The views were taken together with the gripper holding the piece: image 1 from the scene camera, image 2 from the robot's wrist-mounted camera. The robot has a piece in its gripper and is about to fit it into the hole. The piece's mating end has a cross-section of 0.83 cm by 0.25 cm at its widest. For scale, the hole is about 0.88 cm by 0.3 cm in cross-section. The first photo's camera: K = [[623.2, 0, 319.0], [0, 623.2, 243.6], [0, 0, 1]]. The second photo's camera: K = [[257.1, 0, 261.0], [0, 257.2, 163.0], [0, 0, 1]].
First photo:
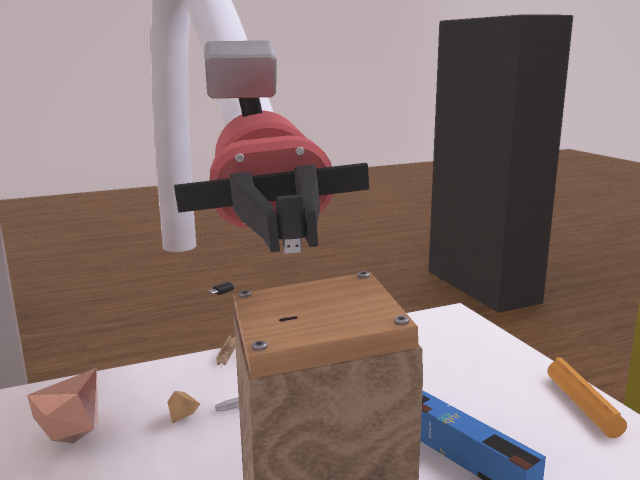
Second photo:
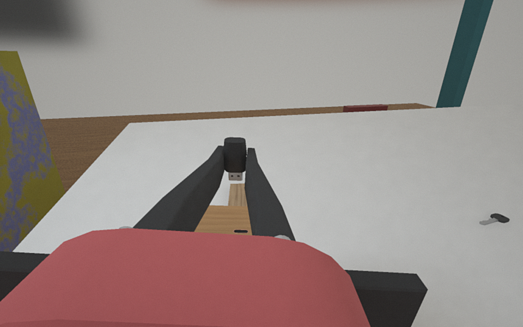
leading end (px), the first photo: (292, 252)
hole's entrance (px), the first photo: (288, 318)
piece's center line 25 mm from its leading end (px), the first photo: (289, 196)
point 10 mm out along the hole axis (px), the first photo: (286, 299)
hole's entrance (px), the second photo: (240, 231)
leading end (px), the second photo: (235, 179)
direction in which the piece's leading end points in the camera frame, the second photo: [-0.03, 0.88, 0.48]
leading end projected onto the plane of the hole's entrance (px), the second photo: (233, 226)
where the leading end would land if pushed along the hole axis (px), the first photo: (299, 320)

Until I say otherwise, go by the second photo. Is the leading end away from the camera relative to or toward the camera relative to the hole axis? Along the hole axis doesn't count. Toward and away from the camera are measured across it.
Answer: away

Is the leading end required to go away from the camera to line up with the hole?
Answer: no

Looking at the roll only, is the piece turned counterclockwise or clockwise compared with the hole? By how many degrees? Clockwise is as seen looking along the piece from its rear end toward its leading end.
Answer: Unclear from this view: somewhere between 25 degrees clockwise and 3 degrees counterclockwise. A closer look or another angle would help.

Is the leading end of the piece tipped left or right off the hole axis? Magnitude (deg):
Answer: right, 3 degrees

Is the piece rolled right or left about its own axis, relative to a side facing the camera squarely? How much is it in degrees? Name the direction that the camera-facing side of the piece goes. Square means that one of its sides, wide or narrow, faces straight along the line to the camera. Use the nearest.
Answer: Can't tell exactly from this view: somewhere between 11 degrees left and 17 degrees right. A closer look or another angle would help.

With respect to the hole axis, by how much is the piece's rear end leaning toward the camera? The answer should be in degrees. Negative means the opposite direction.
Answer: 5

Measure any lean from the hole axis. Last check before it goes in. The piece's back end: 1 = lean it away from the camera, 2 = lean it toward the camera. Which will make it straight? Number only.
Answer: 1

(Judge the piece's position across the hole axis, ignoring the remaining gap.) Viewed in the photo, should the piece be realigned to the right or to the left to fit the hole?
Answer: Right
